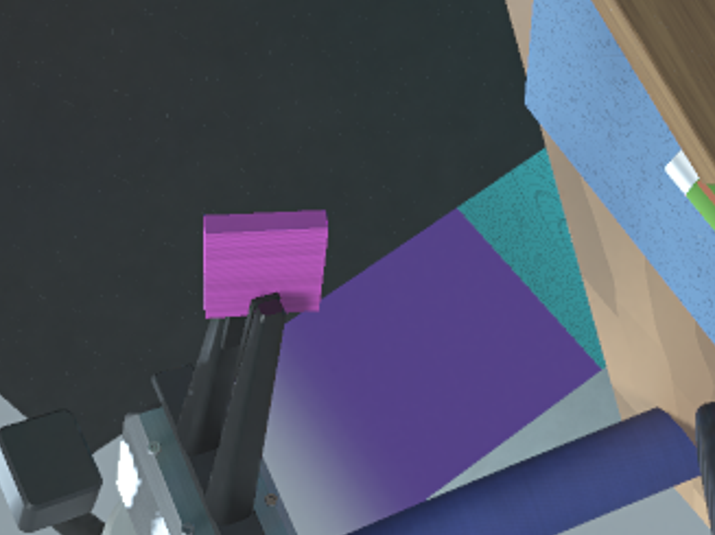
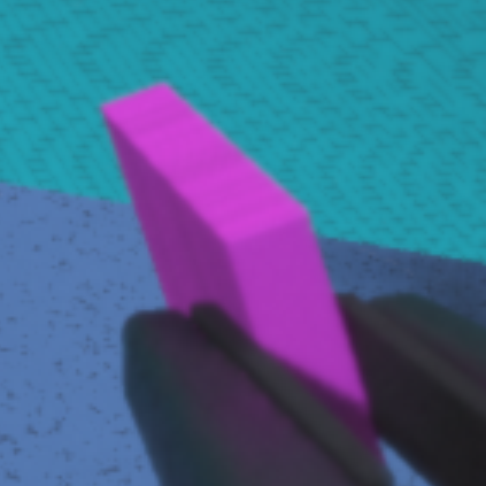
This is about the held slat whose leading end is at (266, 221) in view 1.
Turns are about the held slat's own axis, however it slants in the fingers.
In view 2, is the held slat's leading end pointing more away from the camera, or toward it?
Away
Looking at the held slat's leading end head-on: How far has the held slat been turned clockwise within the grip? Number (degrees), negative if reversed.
17
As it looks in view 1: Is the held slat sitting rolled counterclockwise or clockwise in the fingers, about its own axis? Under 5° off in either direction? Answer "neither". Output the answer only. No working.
Clockwise
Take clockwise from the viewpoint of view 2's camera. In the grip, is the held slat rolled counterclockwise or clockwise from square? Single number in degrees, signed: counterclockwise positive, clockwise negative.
17
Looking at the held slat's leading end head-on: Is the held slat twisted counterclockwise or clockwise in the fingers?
Clockwise
